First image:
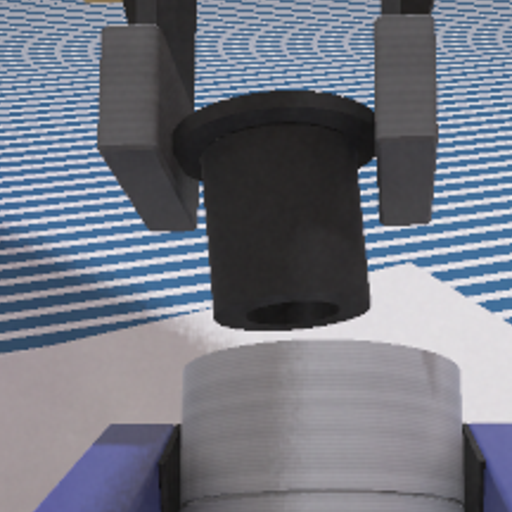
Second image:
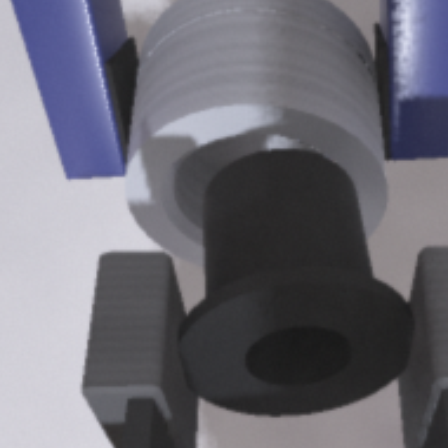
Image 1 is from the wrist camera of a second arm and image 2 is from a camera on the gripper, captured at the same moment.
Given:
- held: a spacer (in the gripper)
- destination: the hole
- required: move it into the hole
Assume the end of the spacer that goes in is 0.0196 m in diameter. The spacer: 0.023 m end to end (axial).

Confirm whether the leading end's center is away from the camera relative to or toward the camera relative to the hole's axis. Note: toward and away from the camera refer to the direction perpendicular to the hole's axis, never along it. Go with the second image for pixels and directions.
toward
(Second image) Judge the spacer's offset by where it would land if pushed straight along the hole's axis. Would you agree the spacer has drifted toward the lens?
Yes
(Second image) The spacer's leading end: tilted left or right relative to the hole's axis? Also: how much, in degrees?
left, 5 degrees
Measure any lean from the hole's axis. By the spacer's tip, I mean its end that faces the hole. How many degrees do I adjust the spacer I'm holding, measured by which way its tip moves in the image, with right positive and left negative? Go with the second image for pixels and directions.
5°
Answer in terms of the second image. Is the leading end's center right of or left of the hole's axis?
right
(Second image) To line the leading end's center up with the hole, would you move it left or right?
left
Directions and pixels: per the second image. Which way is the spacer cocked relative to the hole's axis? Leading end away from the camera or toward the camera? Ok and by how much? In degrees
away, 5 degrees
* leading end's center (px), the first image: x=292, y=313
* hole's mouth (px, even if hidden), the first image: x=322, y=376
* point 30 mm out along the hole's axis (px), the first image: x=321, y=158
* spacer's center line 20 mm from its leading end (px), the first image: x=278, y=157
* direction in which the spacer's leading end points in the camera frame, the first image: [0.09, 0.99, -0.11]
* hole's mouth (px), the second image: x=259, y=202
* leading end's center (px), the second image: x=280, y=207
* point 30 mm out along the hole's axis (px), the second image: x=257, y=400
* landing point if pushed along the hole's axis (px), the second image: x=280, y=169
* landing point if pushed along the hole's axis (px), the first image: x=292, y=364
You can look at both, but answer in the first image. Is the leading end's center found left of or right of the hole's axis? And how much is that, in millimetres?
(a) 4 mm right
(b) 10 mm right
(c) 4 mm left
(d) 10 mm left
c
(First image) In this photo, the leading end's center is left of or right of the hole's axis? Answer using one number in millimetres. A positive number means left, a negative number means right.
4
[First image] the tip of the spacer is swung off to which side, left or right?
right
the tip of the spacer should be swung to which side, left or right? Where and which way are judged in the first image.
left
